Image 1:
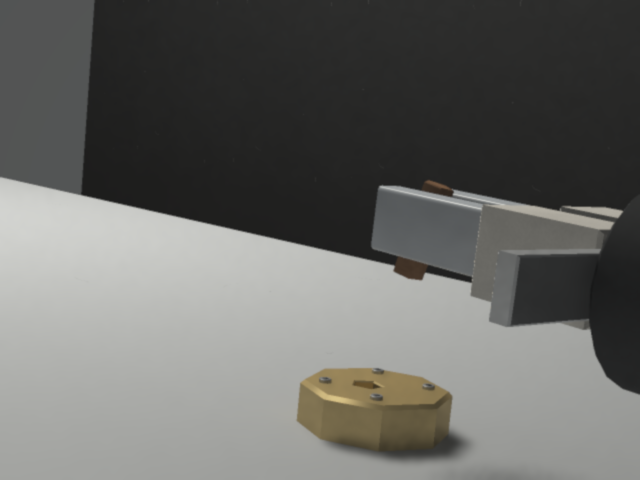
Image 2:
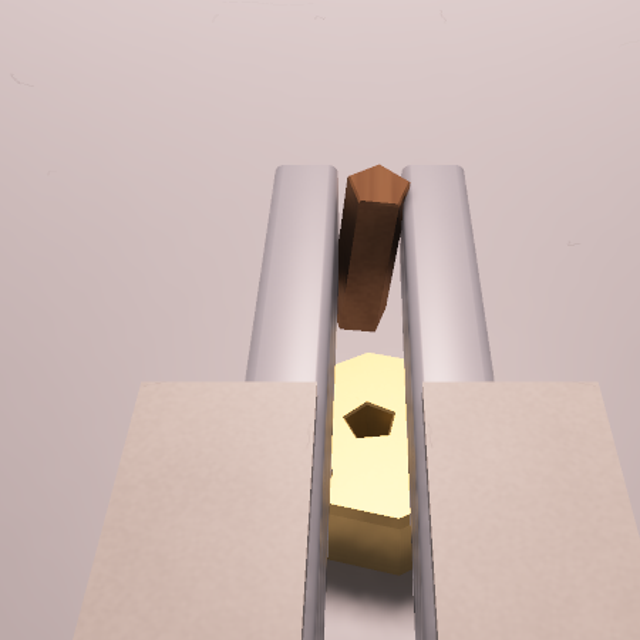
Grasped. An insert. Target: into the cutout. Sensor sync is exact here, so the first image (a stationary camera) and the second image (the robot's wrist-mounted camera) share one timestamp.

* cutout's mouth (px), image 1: (367, 384)
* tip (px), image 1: (406, 275)
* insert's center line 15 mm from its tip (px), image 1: (423, 229)
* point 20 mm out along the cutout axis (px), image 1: (373, 323)
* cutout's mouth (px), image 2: (370, 420)
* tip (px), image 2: (357, 313)
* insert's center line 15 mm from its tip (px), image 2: (368, 251)
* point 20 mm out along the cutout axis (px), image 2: (369, 342)
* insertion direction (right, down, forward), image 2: [0.00, 0.84, 0.54]
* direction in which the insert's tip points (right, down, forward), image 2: [-0.12, 0.71, 0.70]
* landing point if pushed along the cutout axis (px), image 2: (359, 475)
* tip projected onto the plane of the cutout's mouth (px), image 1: (394, 397)
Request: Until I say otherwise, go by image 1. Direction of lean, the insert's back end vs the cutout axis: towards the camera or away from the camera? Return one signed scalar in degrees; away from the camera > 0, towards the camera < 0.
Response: -4
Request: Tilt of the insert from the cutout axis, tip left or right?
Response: left
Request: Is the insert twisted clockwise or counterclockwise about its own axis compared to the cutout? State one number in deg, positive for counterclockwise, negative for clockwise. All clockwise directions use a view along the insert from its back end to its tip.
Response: -7
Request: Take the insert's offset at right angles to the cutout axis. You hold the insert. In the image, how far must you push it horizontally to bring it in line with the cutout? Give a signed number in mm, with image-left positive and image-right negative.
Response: +9 mm
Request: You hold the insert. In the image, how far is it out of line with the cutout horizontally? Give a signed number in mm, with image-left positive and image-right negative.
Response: -9 mm
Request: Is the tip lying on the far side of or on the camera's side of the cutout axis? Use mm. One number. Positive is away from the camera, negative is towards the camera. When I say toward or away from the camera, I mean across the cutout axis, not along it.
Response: -12
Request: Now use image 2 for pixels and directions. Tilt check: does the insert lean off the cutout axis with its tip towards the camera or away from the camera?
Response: away
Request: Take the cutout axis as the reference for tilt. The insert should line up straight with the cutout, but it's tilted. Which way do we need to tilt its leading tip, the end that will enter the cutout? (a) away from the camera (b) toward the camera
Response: b
